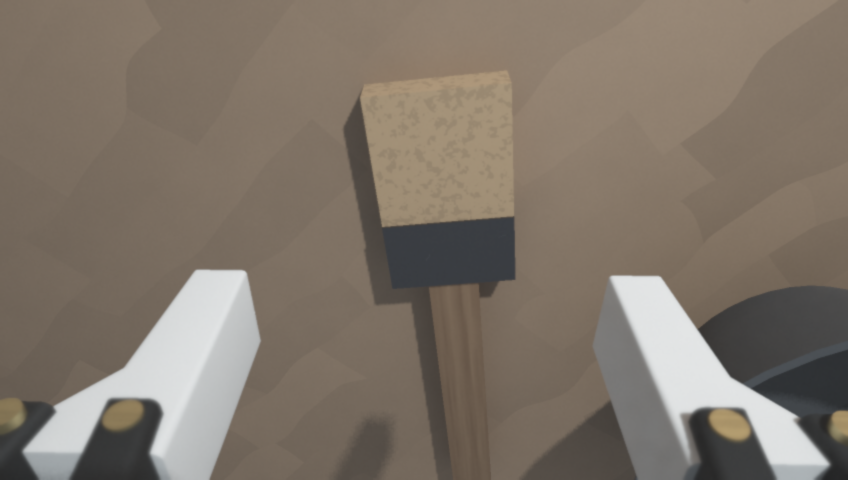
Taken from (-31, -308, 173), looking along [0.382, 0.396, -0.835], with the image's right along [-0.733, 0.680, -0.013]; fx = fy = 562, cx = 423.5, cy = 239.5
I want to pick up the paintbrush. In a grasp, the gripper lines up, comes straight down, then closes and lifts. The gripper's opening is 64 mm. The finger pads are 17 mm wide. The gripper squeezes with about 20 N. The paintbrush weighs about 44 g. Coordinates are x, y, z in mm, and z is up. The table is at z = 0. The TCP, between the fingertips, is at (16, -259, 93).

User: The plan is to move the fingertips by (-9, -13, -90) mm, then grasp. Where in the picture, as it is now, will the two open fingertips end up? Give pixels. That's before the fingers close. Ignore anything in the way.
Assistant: (318, 75) and (529, 77)

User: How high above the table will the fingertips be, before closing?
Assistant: 3 mm

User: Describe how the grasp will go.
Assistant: It's held firmly, and lifts cleanly.

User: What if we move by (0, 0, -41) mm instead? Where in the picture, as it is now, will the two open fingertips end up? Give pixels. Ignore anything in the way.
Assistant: (298, 198) and (558, 202)

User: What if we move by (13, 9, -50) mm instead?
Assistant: (299, 233) and (533, 237)

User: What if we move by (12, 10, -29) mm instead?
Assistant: (290, 279) and (552, 283)

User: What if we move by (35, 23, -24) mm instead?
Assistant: (266, 368) and (512, 371)
